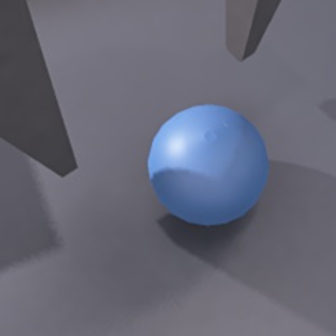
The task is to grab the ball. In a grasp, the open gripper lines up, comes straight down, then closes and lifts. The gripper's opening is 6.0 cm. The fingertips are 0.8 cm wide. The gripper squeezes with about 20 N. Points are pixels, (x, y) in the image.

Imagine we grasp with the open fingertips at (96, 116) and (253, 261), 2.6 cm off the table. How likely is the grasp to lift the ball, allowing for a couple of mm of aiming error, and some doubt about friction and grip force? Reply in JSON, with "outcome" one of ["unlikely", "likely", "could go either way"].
{"outcome": "unlikely"}
